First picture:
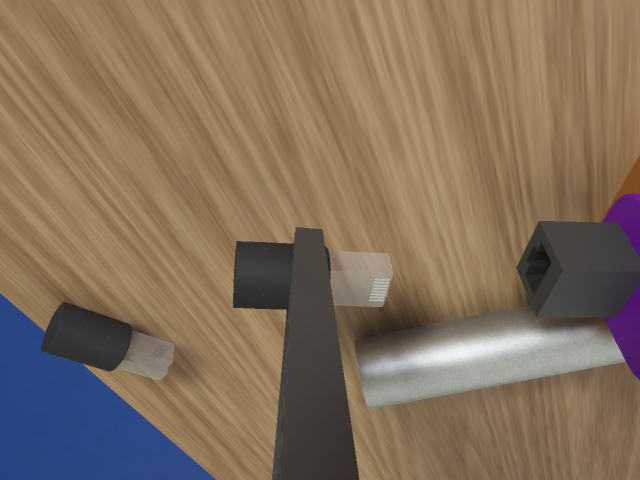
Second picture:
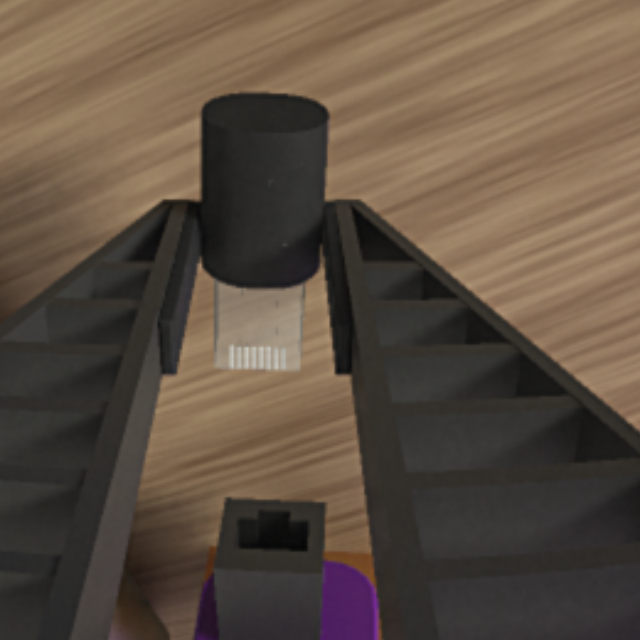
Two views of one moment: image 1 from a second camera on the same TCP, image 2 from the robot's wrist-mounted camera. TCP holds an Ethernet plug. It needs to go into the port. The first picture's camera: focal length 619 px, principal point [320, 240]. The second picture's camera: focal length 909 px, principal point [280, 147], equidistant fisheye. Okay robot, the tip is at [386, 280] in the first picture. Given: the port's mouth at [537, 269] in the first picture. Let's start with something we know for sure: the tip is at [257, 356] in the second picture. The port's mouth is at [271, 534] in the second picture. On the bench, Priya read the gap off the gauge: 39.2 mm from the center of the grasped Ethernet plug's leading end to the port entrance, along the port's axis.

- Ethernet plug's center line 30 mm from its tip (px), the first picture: [261, 275]
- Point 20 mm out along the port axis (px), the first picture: [461, 268]
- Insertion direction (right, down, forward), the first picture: [0.99, 0.02, 0.13]
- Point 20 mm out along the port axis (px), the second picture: [270, 446]
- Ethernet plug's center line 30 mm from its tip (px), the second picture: [263, 157]
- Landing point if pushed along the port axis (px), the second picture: [262, 548]
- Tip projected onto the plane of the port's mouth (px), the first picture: [540, 282]

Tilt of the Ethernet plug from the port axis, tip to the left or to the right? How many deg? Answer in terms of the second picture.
Left, 2.4 degrees

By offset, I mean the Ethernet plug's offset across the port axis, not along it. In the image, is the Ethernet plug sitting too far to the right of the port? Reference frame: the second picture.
No

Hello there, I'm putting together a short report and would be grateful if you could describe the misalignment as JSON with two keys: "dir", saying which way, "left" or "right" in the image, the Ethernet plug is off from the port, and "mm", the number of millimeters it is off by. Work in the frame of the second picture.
{"dir": "left", "mm": 2}

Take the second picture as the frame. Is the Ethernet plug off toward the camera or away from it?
toward

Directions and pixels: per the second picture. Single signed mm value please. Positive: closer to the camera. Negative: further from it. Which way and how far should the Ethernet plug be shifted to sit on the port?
-3
